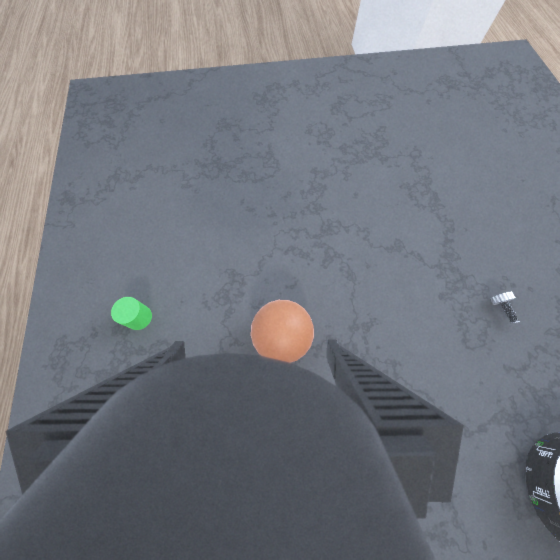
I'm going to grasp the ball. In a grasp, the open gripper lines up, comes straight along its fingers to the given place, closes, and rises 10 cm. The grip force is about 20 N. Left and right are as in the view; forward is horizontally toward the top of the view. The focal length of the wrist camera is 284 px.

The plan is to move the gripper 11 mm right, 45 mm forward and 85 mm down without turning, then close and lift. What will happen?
It slips out as the fingers close.

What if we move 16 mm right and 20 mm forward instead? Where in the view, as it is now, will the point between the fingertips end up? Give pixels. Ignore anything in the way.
[289, 309]

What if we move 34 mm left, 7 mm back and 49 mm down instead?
[206, 372]

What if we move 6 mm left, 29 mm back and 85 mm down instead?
[254, 408]

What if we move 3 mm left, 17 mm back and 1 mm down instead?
[249, 387]
